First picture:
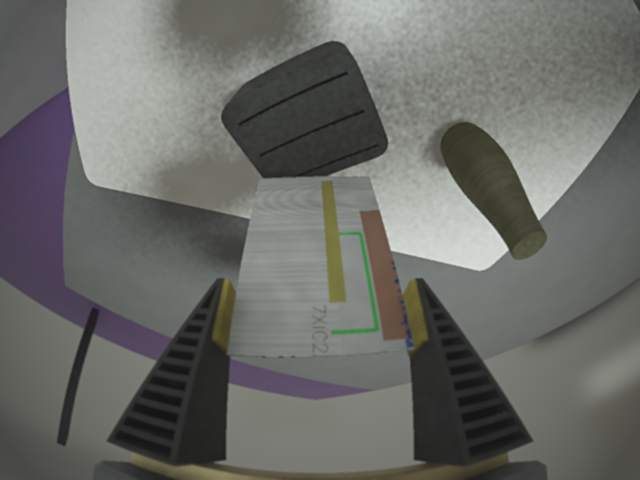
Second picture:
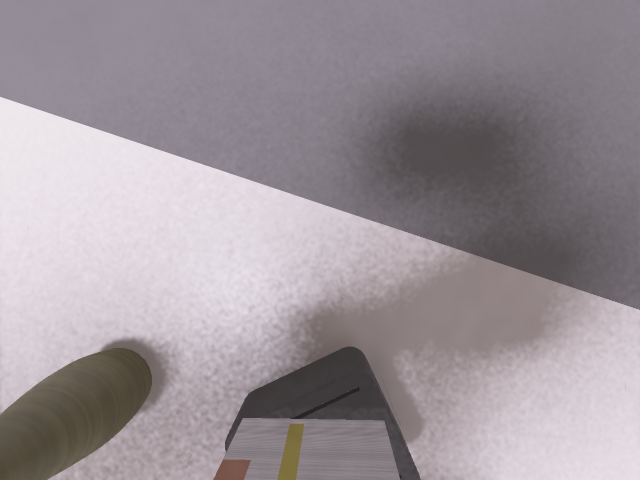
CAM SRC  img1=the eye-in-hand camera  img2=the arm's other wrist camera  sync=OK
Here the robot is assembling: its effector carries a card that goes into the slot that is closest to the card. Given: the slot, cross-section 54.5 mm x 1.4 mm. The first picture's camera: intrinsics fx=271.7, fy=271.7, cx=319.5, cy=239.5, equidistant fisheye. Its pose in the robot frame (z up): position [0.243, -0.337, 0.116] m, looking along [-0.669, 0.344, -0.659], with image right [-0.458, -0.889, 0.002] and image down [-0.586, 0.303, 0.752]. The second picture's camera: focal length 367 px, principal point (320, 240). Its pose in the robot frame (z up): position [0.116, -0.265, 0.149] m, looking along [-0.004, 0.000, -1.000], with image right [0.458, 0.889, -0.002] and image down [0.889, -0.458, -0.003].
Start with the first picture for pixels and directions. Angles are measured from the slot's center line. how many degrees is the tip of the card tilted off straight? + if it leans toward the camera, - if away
-1.6°
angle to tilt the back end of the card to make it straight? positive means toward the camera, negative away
-1.6°
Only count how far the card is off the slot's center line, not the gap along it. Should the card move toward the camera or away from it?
toward
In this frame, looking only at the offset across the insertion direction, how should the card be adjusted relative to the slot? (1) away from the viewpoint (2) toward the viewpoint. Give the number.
2
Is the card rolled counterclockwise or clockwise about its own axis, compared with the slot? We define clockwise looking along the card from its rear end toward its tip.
Clockwise
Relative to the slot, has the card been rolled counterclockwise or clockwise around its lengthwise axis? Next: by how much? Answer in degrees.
Clockwise, 25.4 deg
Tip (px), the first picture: (314, 177)
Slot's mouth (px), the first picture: (326, 164)
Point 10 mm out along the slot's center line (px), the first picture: (327, 175)
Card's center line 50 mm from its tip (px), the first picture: (317, 257)
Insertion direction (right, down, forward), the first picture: [0.00, -0.75, 0.66]
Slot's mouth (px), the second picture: (298, 417)
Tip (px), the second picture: (313, 420)
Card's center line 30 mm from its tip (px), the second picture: (307, 471)
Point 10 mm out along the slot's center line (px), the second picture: (296, 430)
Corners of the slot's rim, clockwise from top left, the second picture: (238, 444), (356, 388), (358, 391), (240, 447)
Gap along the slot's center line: 7.5 mm
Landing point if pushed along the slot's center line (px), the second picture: (313, 411)
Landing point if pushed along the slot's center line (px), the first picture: (314, 168)
